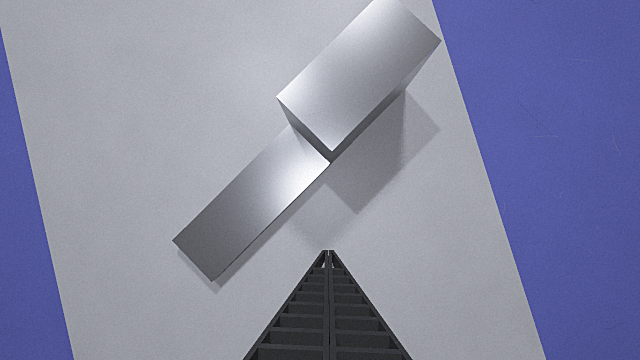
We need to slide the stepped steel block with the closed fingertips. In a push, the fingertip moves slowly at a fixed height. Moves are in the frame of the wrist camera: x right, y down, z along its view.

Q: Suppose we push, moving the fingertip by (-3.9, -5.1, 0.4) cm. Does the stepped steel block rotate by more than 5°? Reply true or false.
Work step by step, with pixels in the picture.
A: The push goes from (328, 254) to (257, 161).
In the picture, it goes mostly up.
The center of mass is at (329, 117). Projected to the push's height, it's at (329, 124).
The push's line passes left of the center of mass.
Pushing up, left of the center of mass, turns it clockwise.
Answer: true
